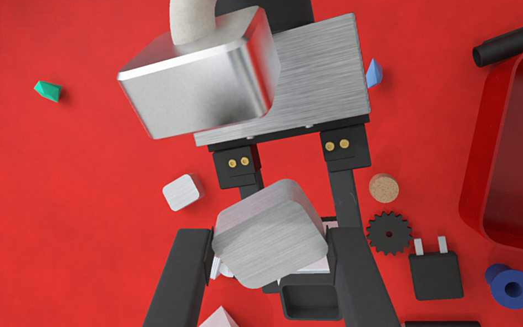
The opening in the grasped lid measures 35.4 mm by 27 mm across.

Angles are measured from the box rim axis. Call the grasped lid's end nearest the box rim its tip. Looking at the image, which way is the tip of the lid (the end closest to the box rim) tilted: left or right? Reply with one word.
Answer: left

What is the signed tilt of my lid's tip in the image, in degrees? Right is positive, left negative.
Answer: -12.9°

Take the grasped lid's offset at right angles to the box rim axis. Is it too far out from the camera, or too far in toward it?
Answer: Too far in toward the camera, 64.6 mm.

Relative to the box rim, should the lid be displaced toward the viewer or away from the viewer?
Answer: Away from the viewer

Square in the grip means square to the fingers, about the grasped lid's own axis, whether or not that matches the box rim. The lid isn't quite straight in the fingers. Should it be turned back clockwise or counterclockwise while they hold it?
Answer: It should be turned back clockwise, 30.6 degrees.

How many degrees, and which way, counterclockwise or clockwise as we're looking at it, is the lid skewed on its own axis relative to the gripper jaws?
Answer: 30.6 degrees counterclockwise

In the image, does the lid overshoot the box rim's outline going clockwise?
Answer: No.

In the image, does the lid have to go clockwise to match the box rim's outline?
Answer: Yes.

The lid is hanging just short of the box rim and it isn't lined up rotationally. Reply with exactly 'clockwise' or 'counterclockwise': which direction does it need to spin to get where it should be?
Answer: clockwise

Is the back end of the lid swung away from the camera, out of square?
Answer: Yes

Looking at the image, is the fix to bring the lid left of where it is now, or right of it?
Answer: The fix is to bring it right.

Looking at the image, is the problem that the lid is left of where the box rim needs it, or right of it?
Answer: It's left of it.
